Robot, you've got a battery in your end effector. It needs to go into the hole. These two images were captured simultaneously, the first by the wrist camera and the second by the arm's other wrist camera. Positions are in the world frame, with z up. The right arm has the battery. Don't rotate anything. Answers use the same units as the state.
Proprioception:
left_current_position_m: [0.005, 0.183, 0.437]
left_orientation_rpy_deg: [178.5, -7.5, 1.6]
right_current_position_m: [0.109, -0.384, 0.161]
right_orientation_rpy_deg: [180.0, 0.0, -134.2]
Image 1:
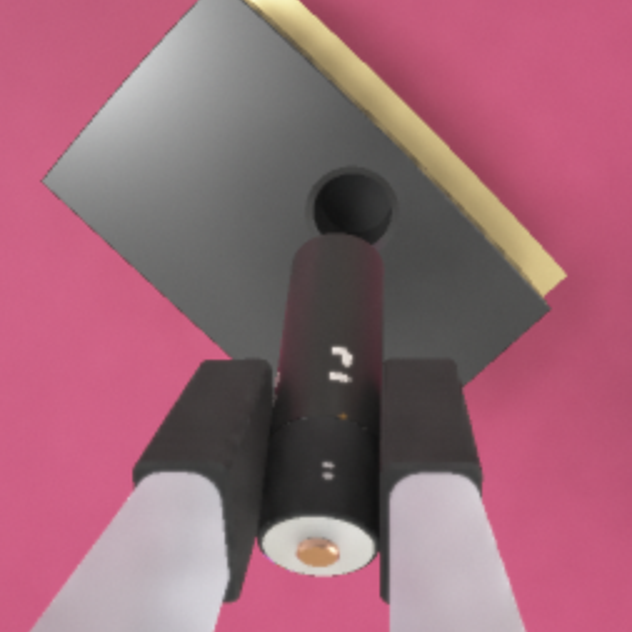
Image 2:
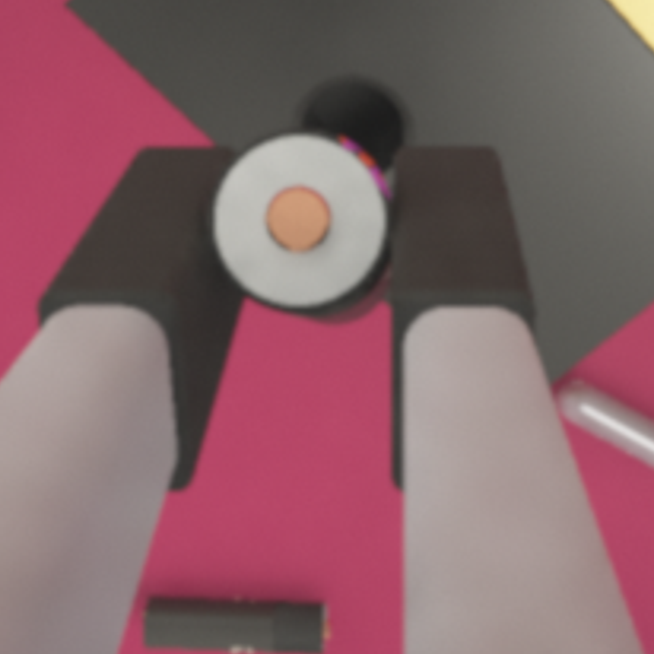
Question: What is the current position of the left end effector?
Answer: [0.005, 0.183, 0.437]
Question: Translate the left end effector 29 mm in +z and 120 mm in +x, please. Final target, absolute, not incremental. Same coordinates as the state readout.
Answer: [0.125, 0.183, 0.466]
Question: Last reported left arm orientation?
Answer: [178.5, -7.5, 1.6]
